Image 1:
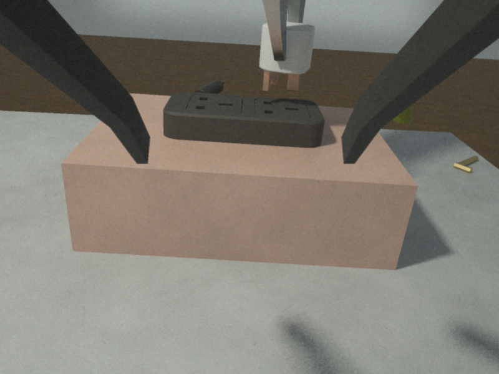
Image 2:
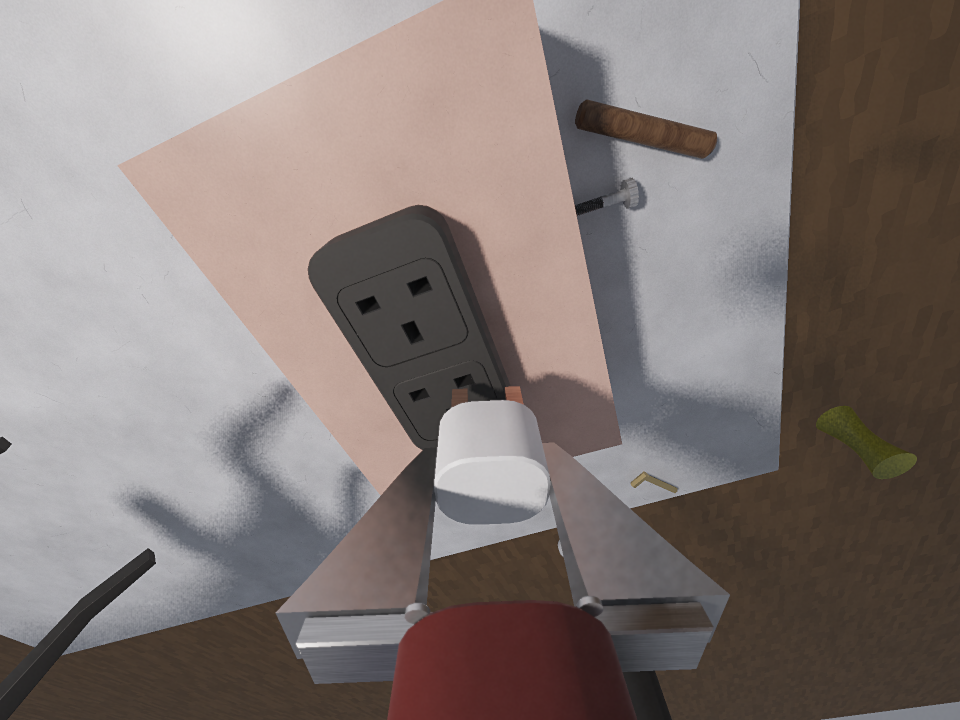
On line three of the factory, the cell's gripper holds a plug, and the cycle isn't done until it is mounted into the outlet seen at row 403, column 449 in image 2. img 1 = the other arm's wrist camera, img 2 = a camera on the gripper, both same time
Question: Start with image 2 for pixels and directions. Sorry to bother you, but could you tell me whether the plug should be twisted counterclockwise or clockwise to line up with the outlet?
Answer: Counterclockwise
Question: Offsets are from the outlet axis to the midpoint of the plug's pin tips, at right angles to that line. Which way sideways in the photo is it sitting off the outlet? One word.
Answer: right
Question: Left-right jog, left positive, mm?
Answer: 16.7 mm
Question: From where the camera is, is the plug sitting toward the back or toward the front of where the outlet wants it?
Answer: front
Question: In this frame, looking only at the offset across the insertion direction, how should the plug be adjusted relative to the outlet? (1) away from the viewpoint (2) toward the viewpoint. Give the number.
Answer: 1
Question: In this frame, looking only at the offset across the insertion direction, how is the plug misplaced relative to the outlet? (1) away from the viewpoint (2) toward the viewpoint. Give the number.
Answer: 2
